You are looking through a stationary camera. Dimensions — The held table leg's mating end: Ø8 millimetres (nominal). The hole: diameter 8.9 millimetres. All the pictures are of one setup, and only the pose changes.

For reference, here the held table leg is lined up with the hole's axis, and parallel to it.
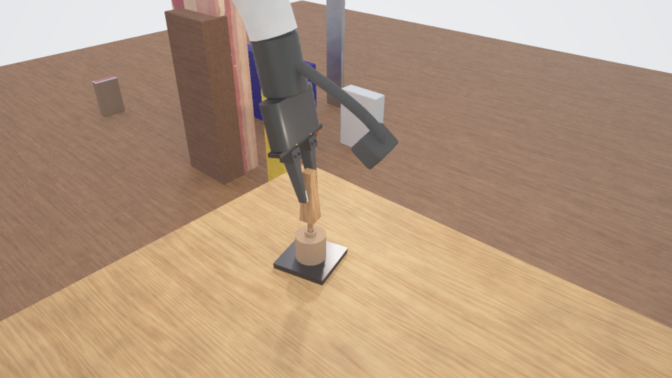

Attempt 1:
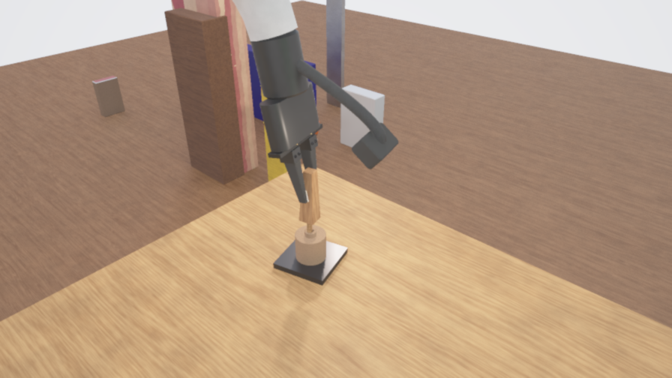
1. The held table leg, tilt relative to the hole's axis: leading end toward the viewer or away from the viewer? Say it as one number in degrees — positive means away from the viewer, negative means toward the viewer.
-2

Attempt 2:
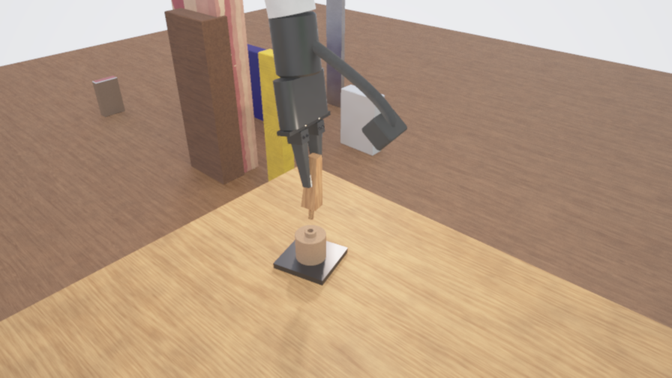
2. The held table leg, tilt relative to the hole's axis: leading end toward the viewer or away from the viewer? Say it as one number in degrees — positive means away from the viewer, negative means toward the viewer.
-4

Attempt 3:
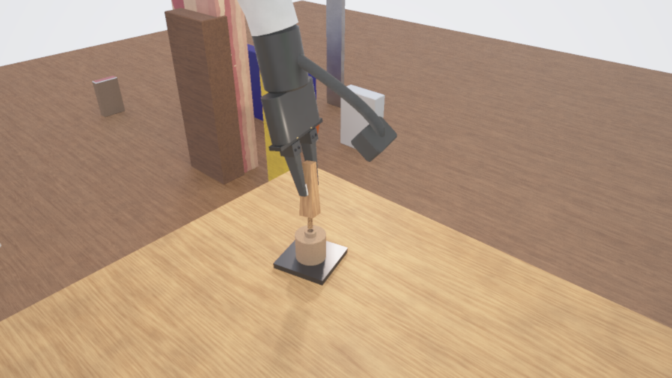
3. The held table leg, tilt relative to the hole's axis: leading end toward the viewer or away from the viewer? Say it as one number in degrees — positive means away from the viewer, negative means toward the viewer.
-12

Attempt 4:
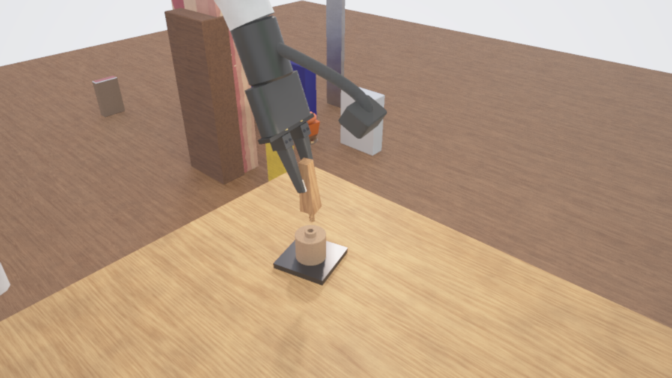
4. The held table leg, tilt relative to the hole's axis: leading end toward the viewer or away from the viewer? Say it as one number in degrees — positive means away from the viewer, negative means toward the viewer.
2

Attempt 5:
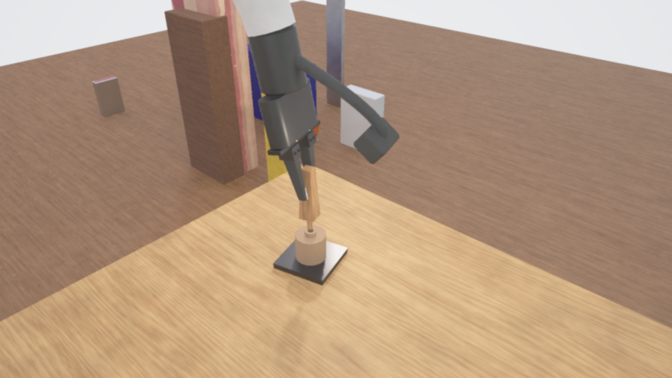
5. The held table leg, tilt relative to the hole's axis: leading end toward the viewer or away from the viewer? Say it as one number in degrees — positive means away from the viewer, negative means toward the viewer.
0

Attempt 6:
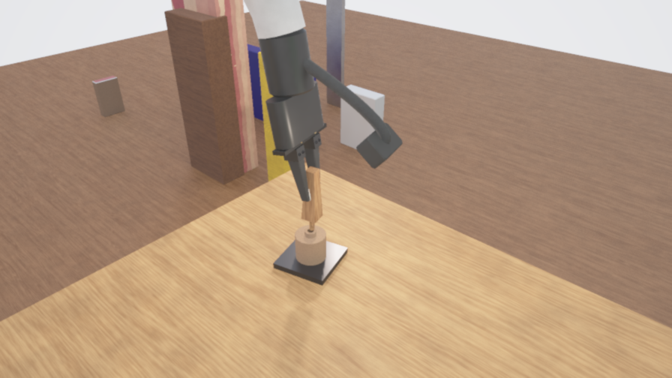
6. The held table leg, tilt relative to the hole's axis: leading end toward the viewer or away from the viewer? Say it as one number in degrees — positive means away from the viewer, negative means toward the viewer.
0

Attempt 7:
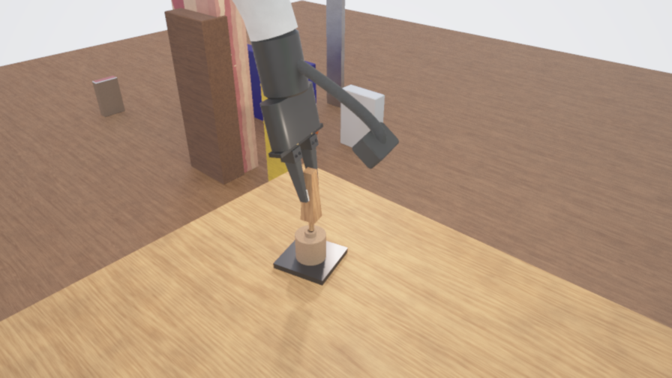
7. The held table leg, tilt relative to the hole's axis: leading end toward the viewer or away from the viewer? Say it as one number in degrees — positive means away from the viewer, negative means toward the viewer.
0
